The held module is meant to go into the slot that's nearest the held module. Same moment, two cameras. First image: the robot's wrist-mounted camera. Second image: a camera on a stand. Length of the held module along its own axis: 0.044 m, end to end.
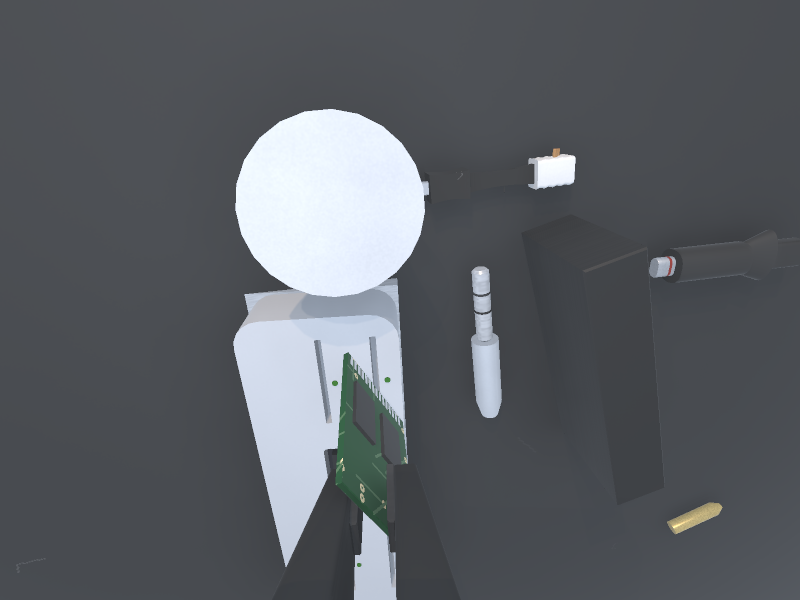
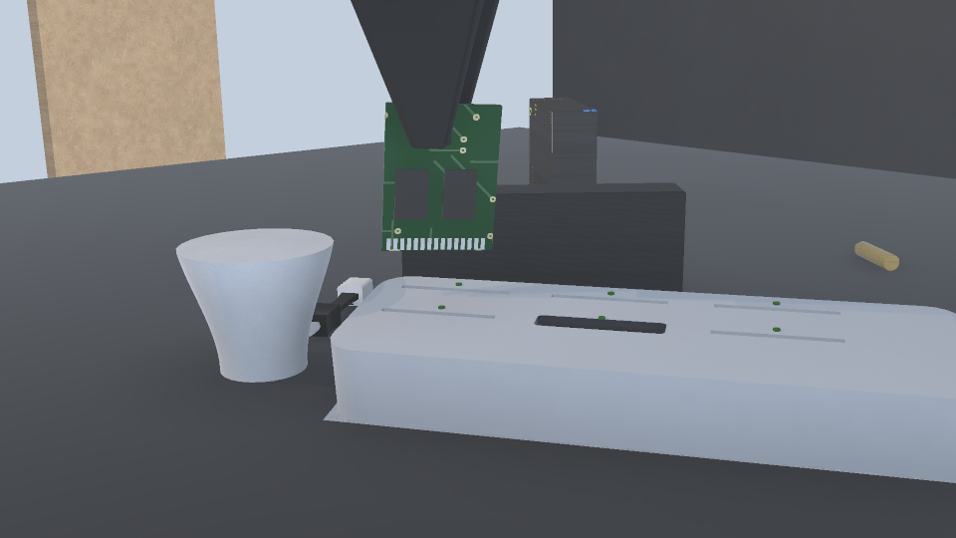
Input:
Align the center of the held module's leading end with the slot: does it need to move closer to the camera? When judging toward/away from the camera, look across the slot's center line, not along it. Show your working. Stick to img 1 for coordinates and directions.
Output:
Img 1: leading end at x=374, y=389, slot at x=376, y=380
Img 2: leading end at x=436, y=250, slot at x=455, y=289
Let g be the gap along the axis, d the offset away from img 1's camera, and s the offset to the right in img 1
s ≈ -0.3 mm
In img 1 it looks 2.8 mm out along the axis: 0.57 g + 0.82 d = 2.8
In img 2 it looks 12.0 mm out along the axis: 0.93 g - 0.15 d + 0.35 s = 12.0
Solving: g = 12.2 mm, d = -5.1 mm
Answer: No
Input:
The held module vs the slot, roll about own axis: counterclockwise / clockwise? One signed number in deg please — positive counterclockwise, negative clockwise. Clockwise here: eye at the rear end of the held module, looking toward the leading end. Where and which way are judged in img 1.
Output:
26
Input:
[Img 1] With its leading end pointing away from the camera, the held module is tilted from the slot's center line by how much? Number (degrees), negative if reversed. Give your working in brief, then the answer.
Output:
Leading end at x=374, y=389
30 mm back along its center line: x=377, y=471
If it were straight, that would be at x=373, y=463
The difference has a component of 9.4 px farther from the camera
At about 3.09 px/mm, that's 9.4 / 3.09 = 3.0 mm
Its rear end leans asin(3.0 / 30) = 6° that way, so its leading end points closer to the camera
Answer: -6
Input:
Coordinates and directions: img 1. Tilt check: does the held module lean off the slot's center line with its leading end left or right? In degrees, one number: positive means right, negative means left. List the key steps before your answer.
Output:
Leading end at x=374, y=389
30 mm back along its center line: x=377, y=471
If it were straight, that would be at x=373, y=463
The difference has a component of 4.8 px right
At about 4.09 px/mm, that's 4.8 / 4.09 = 1.2 mm
Its rear end leans asin(1.2 / 30) = 2° that way, so its leading end points left
Answer: -2
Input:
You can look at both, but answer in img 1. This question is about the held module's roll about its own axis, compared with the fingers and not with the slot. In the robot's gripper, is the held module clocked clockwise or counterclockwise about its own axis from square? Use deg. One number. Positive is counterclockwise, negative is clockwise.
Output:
26
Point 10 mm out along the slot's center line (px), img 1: x=375, y=398
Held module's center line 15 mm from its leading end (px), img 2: x=439, y=201
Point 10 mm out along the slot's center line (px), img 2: x=453, y=258
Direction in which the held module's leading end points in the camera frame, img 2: [-0.06, 0.93, 0.35]
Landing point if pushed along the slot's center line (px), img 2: x=439, y=288
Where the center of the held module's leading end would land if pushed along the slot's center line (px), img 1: x=375, y=367
